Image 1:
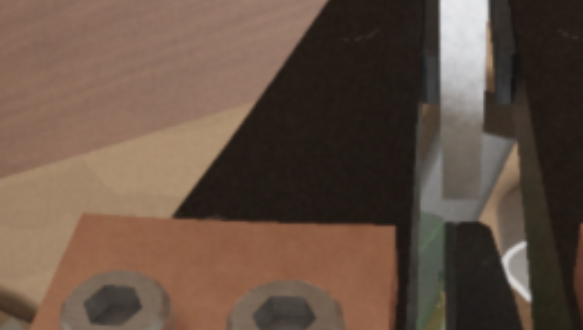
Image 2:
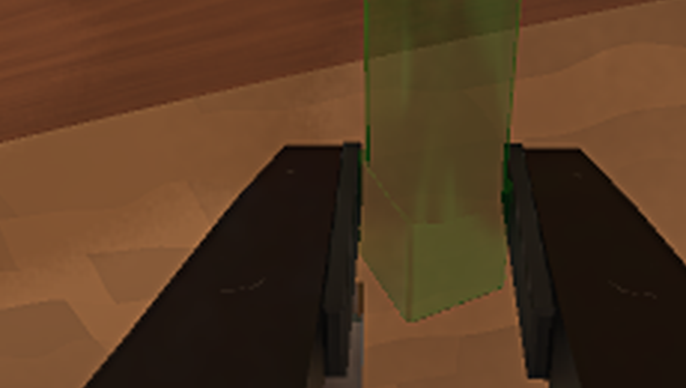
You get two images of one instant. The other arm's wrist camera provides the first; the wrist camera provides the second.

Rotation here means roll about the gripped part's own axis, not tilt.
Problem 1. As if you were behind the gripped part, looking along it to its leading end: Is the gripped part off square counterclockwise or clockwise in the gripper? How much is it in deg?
counterclockwise, 28°
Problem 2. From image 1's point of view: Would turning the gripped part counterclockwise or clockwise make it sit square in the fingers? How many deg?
counterclockwise, 28°
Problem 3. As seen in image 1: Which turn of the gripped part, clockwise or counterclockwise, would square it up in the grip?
counterclockwise
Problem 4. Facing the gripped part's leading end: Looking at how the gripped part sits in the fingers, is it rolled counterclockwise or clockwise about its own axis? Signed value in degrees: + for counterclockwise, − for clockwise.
-28
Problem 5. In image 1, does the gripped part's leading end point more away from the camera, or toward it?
toward
